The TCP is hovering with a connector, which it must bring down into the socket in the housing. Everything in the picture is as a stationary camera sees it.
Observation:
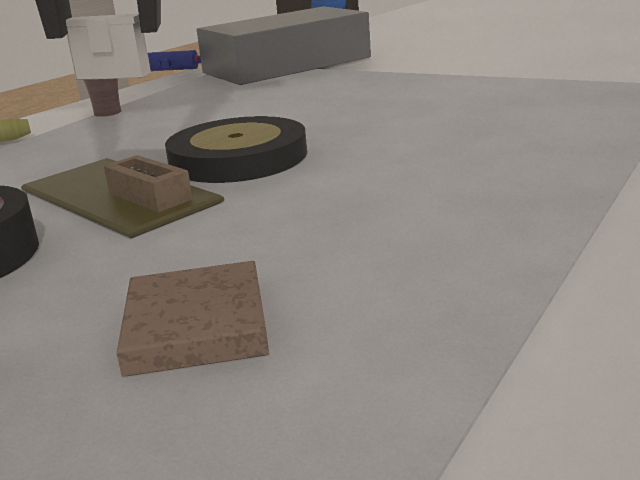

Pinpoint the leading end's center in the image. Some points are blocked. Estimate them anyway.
(114, 76)

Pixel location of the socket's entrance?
(144, 167)

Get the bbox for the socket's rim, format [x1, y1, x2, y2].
[116, 158, 174, 177]

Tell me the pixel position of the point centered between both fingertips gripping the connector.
(106, 30)

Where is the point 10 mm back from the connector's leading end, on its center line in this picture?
(108, 46)

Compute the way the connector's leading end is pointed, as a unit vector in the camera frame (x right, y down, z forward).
[0.08, 0.91, 0.41]

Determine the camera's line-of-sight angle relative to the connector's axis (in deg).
79.4

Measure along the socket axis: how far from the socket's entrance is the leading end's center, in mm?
29.5 mm

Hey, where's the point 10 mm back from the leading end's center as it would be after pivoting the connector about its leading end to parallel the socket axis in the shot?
(108, 46)

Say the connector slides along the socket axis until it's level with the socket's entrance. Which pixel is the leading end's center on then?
(130, 159)

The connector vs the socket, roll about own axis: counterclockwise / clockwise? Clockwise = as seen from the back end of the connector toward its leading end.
counterclockwise

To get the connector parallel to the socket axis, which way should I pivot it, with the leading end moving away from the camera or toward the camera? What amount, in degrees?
0.0°

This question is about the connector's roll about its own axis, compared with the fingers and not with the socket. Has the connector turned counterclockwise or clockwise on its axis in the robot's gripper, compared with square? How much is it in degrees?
20.3° clockwise

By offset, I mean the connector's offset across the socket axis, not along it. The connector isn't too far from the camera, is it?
Yes, it is.

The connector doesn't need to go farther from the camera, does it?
No, it doesn't.

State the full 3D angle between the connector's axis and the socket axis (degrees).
0.0
